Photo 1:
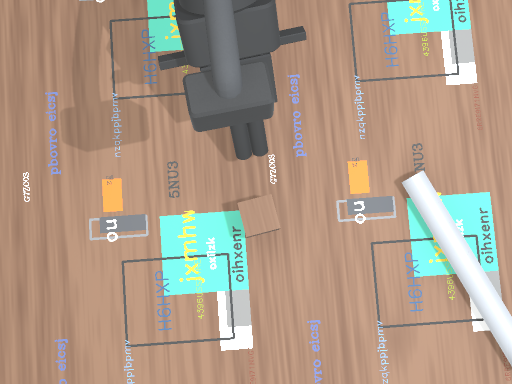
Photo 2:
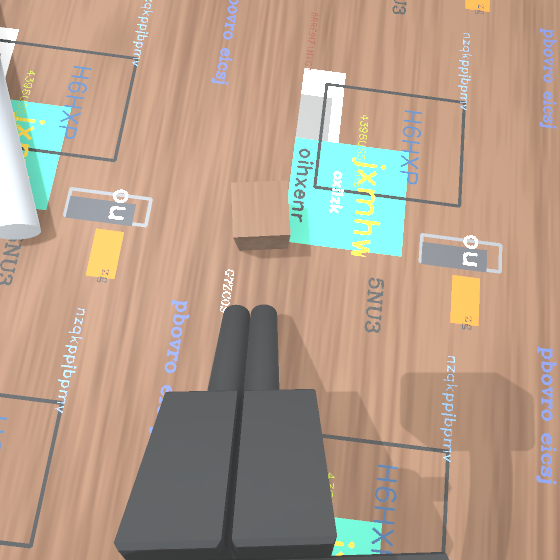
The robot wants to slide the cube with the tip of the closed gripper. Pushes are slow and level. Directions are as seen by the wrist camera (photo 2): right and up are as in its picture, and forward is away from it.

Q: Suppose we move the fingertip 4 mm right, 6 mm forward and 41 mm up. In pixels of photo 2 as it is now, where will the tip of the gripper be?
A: (261, 233)

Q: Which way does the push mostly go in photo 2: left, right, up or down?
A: up

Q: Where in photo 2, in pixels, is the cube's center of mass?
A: (261, 218)

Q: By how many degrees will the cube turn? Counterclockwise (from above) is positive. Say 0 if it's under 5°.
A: 0
